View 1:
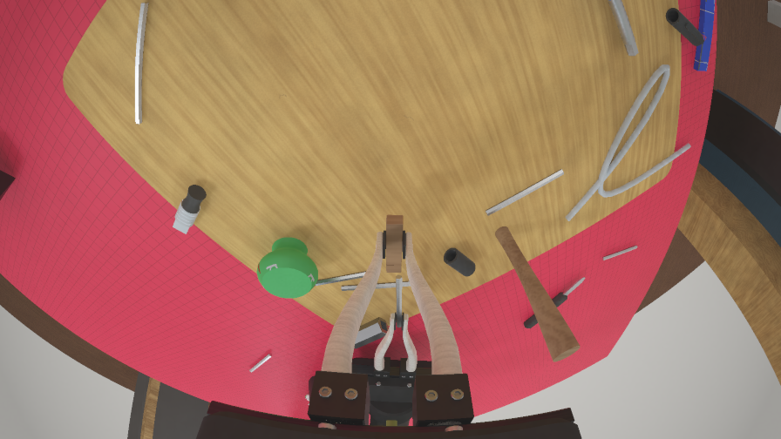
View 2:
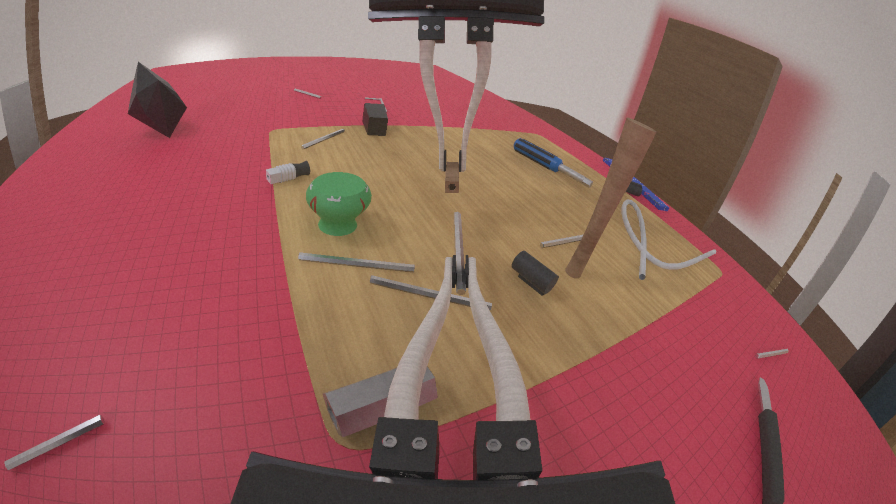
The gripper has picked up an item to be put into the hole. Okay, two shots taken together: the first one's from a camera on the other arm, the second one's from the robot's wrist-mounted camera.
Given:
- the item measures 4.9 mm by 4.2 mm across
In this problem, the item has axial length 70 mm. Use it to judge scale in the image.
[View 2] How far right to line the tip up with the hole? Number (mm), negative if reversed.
-3

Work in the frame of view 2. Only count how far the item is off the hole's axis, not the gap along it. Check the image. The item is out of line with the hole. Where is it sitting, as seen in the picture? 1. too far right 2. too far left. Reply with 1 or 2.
1

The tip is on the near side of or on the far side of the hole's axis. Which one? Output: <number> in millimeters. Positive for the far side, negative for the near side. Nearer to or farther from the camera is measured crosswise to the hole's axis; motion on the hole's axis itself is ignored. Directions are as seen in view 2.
+10

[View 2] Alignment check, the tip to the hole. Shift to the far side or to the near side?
Near side

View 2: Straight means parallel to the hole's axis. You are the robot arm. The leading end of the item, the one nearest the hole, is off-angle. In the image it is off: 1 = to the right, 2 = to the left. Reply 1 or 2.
2

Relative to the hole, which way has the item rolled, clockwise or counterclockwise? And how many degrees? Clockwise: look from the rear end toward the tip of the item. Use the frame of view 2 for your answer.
Hard to tell from this view: somewhere between 10.0° counterclockwise and 45.0° counterclockwise. A closer look or another angle would help.

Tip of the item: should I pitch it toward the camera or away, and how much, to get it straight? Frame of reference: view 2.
Away, 2.3°

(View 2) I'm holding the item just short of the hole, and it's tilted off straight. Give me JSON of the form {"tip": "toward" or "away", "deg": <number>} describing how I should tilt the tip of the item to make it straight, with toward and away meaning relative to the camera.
{"tip": "away", "deg": 2.3}
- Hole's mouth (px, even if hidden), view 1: (393, 267)
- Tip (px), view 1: (398, 276)
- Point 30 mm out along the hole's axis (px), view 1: (393, 296)
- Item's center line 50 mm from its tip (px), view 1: (399, 313)
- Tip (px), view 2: (457, 214)
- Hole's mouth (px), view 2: (451, 187)
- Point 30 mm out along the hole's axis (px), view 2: (451, 207)
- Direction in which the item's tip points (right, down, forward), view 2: [-0.01, -0.59, 0.81]
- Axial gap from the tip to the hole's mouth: 20 mm
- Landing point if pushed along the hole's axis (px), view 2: (456, 200)
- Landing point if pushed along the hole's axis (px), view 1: (399, 256)

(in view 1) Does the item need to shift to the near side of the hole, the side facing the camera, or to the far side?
near
